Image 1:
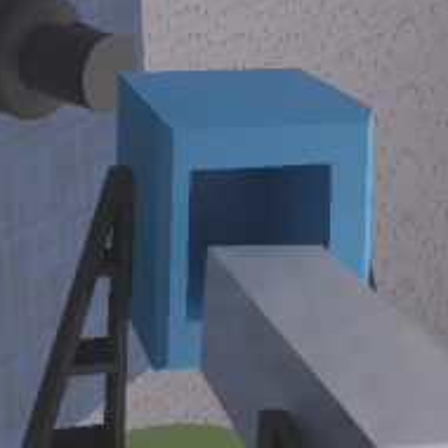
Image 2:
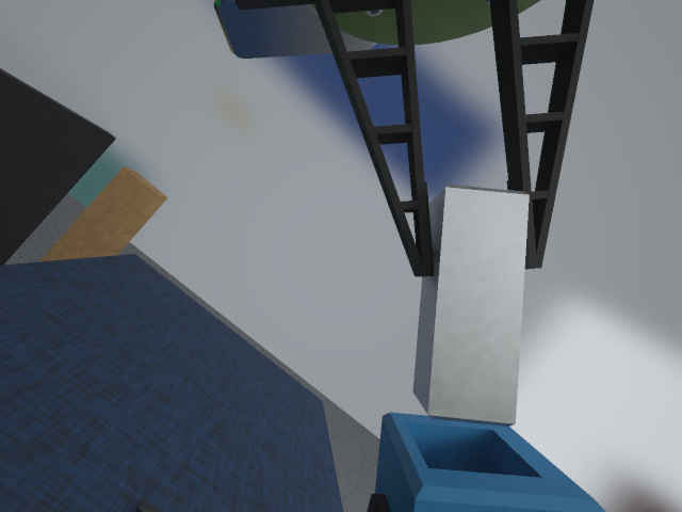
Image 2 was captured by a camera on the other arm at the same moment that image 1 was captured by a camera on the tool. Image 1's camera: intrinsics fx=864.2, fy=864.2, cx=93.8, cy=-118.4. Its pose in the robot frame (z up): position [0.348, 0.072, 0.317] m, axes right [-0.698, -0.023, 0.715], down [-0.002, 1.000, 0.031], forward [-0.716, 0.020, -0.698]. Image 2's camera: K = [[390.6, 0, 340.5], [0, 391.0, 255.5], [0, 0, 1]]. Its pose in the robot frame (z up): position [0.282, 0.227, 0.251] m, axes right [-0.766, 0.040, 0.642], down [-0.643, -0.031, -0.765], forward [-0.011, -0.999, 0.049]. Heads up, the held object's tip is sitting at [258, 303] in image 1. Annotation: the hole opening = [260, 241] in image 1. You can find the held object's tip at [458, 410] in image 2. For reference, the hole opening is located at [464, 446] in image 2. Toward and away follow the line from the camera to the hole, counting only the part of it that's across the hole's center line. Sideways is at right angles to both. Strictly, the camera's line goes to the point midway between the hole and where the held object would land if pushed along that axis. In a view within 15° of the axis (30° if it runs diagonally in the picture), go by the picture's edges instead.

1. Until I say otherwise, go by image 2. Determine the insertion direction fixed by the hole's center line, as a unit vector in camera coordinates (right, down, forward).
[-0.10, 0.99, -0.03]
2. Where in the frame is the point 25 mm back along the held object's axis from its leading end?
[466, 301]
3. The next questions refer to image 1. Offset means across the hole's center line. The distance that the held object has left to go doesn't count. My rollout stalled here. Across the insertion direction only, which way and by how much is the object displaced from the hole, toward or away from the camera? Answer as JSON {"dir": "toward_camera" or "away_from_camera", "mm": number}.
{"dir": "away_from_camera", "mm": 1.0}
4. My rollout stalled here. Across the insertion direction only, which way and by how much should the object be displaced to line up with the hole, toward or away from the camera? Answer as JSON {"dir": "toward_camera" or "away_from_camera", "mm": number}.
{"dir": "toward_camera", "mm": 1.0}
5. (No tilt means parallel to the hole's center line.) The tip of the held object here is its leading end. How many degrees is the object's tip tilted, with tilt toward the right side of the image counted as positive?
-2°
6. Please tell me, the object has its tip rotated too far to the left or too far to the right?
Too far to the left.
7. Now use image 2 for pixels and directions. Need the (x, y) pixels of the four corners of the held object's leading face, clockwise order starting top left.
[416, 397], [481, 403], [508, 426], [431, 418]
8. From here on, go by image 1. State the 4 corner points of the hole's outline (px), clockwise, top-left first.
[189, 170], [331, 163], [327, 310], [186, 322]
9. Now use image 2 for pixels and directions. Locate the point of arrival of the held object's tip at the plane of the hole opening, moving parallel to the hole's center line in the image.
[454, 454]
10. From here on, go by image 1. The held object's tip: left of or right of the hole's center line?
Left
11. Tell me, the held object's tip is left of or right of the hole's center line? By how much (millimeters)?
6.3 mm left
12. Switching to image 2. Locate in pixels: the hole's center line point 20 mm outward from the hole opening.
[472, 363]
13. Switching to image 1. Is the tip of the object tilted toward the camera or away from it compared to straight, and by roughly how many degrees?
Away from the camera, 2°
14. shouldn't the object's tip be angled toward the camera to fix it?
yes
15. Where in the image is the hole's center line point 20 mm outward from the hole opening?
[315, 302]
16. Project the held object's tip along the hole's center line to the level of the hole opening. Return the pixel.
[235, 273]
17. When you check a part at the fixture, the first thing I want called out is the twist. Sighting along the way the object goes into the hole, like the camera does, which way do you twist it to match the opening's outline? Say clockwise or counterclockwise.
counterclockwise
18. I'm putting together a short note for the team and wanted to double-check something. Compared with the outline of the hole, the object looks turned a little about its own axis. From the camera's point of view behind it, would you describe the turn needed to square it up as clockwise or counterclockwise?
Counterclockwise
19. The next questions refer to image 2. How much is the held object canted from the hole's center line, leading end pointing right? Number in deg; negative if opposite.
1
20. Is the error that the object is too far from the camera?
No
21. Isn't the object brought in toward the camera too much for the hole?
Yes
